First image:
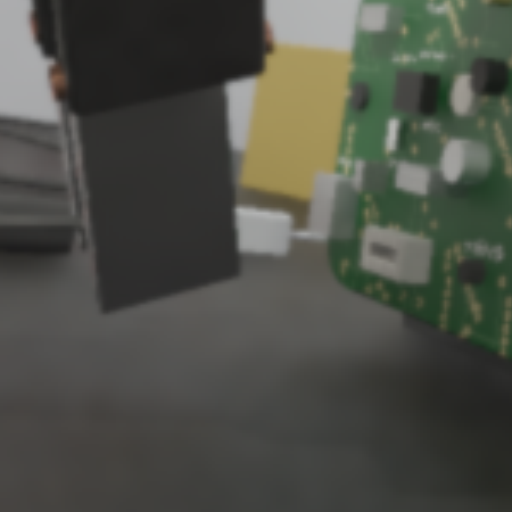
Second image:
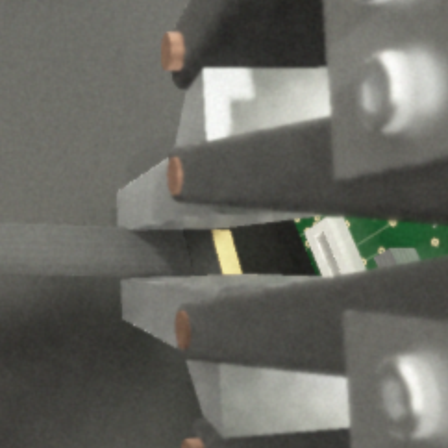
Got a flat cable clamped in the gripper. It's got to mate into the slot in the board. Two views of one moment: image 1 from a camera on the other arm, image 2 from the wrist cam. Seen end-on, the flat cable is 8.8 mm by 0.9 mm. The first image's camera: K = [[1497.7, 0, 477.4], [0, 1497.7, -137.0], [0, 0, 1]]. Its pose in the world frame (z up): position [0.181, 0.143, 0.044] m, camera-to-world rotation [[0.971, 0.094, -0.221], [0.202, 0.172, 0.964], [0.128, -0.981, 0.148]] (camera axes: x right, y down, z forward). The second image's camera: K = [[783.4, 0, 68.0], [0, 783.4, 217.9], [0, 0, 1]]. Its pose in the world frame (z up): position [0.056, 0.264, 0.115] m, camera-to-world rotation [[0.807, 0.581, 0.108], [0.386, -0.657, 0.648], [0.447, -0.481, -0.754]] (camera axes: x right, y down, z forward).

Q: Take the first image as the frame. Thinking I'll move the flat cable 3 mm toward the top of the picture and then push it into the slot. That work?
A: Not yet. That move goes the wrong way. Tilt the flat cable's tail end 3° toward the top of the picture and 4° toward the viewer, pivoting on its tip. Roll it 2° anticlockwise, as seen from its tail end. Shift the flat cable 3 mm toward the bottom of the picture. Then slide it straight in.
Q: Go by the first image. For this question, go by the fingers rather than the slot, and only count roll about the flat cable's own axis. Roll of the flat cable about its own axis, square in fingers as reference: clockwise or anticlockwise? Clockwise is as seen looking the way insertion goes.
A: Anticlockwise
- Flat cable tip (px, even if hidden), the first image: (225, 225)
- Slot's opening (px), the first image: (381, 253)
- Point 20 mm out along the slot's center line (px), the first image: (264, 245)
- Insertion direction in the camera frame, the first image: [0.86, 0.18, 0.47]
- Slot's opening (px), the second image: (328, 256)
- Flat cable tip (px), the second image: (234, 253)
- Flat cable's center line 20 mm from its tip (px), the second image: (137, 251)
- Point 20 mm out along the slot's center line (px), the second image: (253, 258)
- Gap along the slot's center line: 27 mm
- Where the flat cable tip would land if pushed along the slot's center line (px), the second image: (337, 250)
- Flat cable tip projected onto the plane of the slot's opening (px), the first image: (383, 237)
